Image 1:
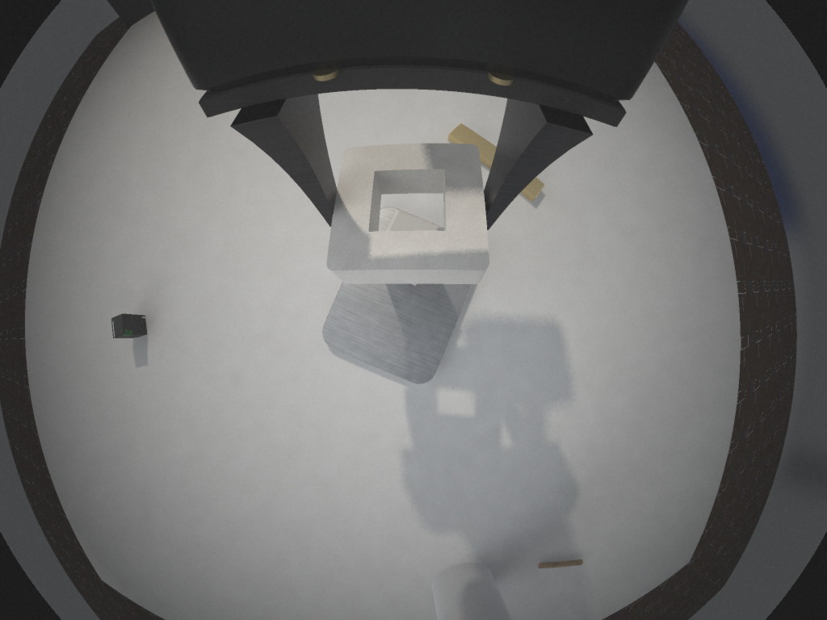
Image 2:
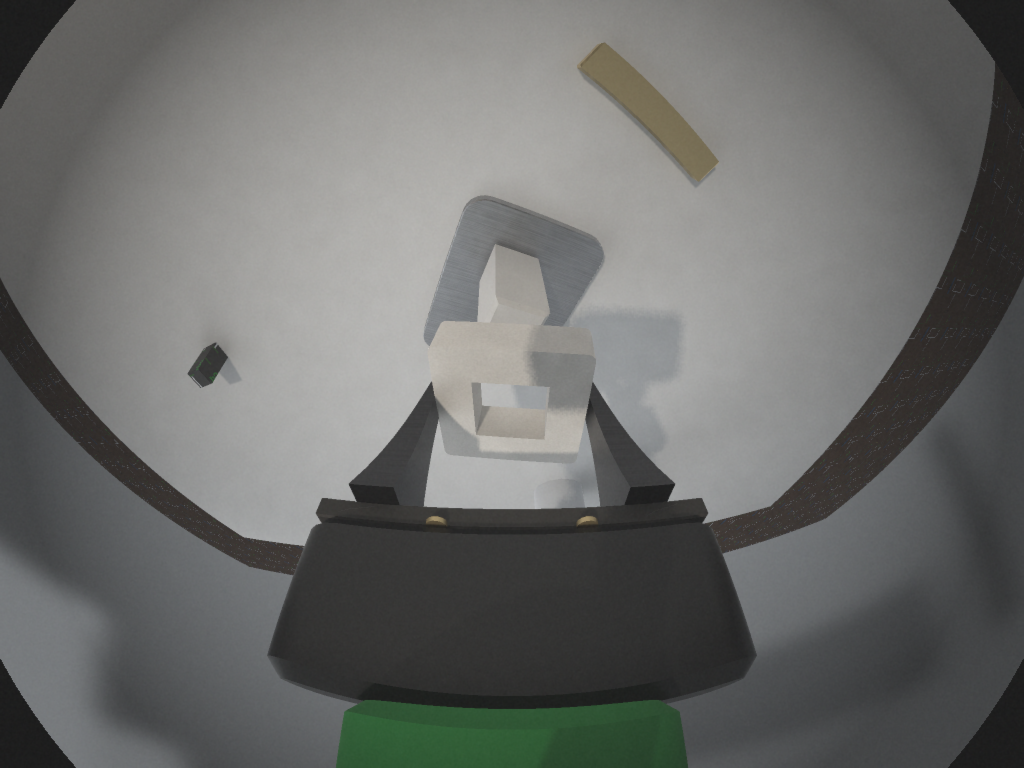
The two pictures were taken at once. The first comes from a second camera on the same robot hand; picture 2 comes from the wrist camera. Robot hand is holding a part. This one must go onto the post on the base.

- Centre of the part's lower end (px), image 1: [411, 220]
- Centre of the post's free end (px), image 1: [409, 237]
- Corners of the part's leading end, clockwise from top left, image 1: [353, 171], [473, 169], [481, 284], [340, 284]
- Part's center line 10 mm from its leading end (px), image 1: [409, 207]
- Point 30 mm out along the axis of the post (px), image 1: [413, 215]
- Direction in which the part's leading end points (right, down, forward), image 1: [0.06, 0.19, 0.98]
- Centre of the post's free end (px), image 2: [512, 329]
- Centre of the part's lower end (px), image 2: [513, 383]
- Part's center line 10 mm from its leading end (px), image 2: [511, 400]
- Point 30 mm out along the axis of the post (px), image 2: [516, 378]
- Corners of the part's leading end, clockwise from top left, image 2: [439, 320], [592, 328], [574, 434], [453, 425]
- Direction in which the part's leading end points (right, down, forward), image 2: [0.09, -0.64, 0.77]
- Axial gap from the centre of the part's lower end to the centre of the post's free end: 30.5 mm
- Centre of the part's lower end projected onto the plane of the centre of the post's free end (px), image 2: [510, 333]
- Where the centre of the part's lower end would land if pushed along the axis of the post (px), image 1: [407, 242]

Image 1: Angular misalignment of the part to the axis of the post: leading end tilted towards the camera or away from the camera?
Towards

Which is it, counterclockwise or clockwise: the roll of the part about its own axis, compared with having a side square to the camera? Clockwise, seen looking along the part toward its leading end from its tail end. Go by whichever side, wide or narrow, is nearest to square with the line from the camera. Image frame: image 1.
Clockwise

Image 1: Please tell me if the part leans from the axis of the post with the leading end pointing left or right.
Right

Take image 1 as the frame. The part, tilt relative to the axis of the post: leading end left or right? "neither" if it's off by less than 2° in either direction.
Right

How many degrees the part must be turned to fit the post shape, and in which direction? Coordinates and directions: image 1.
21.8° clockwise

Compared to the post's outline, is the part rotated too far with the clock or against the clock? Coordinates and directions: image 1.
against

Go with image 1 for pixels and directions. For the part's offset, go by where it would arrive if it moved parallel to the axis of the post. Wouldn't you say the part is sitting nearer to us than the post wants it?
Yes

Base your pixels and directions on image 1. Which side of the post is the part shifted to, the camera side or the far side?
The camera side, 2.4 mm.

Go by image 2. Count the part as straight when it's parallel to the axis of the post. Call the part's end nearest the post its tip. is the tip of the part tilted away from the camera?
yes

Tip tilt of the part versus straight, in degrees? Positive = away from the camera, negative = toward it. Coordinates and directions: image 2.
+7.6°
